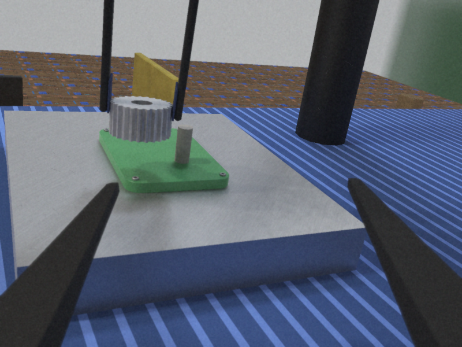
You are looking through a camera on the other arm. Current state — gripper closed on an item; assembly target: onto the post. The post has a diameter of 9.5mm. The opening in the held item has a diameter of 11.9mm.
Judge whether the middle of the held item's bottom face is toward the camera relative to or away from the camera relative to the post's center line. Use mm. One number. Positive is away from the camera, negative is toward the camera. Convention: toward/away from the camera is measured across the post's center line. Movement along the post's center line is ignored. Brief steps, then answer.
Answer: Leading end at (140, 133), post at (185, 126)
Gap along the axis ≈ 1.3 mm
Pushed straight on, it lands at (140, 135)
Its miss has a component of 13.8 px toward the camera
Scale that way ≈ 0.53 px/mm
Offset = 13.8 / 0.53 = 26.0 mm
Final answer: -26.0
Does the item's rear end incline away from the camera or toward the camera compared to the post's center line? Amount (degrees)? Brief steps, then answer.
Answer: If it were straight, the item would be seen about 71° from end-on
It's seen about 74° from end-on
Its rear end leans 74 - 71 = 3° away from the camera, so its leading end points toward the camera
Final answer: away, 3 degrees
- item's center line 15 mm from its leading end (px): (141, 107)
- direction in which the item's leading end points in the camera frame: [-0.11, 0.94, 0.33]
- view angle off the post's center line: 72 degrees
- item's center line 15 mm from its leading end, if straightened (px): (142, 108)
